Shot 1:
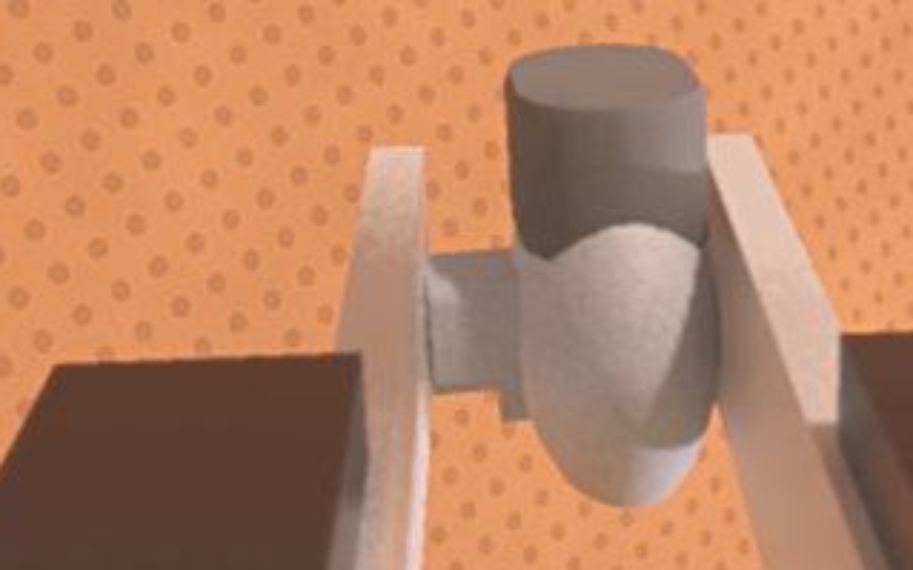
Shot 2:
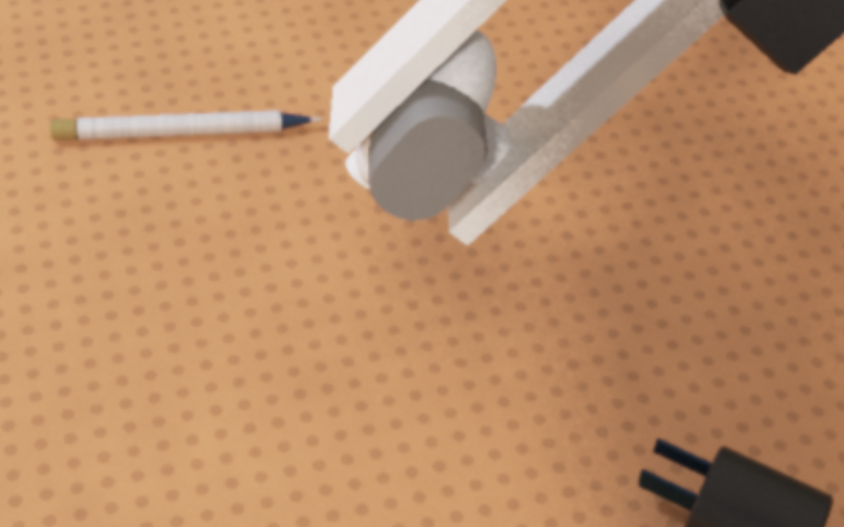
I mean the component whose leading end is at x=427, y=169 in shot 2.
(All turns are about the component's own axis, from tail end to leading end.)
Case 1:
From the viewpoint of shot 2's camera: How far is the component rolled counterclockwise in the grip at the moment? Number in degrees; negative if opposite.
+5

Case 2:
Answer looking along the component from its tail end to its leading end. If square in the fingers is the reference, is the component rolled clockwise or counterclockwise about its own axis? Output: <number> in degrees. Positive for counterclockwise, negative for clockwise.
-5
